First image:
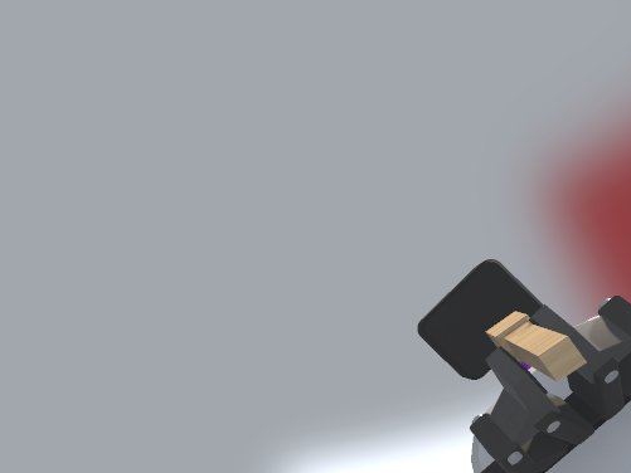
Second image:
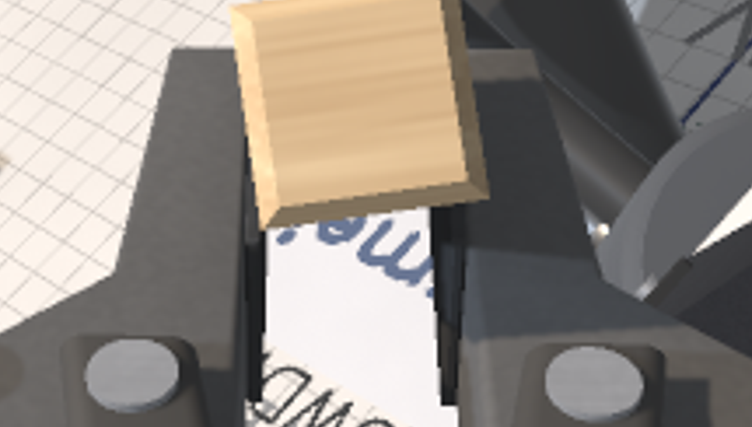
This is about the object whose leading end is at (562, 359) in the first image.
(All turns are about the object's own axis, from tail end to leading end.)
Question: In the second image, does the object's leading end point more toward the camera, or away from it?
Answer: Away

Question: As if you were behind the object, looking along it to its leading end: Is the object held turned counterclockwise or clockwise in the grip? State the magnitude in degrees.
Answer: Counterclockwise, 9°

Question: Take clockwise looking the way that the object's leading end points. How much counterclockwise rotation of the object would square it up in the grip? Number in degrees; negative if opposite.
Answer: -9
